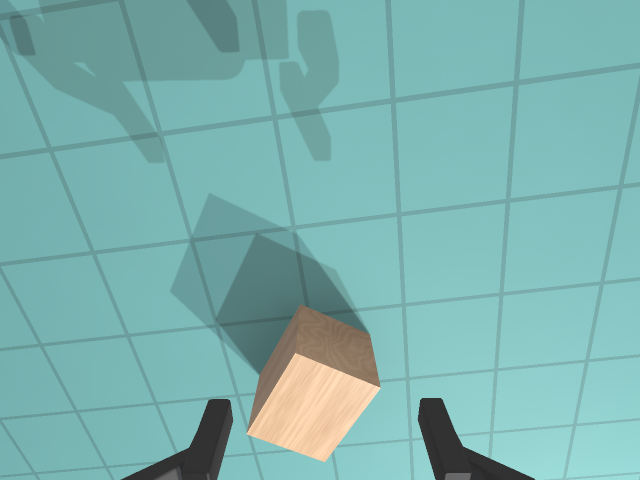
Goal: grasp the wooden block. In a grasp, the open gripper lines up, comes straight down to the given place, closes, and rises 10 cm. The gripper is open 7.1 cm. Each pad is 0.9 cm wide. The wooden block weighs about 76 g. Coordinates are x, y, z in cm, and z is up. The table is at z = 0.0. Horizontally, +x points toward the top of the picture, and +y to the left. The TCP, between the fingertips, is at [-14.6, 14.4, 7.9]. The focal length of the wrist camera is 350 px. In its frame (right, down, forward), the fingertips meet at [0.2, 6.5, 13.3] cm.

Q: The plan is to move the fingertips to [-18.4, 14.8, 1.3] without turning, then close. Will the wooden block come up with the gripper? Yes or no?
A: Yes
